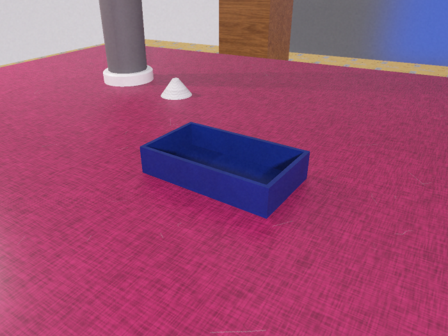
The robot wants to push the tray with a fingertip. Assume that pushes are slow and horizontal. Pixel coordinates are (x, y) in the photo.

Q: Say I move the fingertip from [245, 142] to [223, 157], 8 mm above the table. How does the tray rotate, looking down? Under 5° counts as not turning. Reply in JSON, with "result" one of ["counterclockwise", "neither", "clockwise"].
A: {"result": "counterclockwise"}
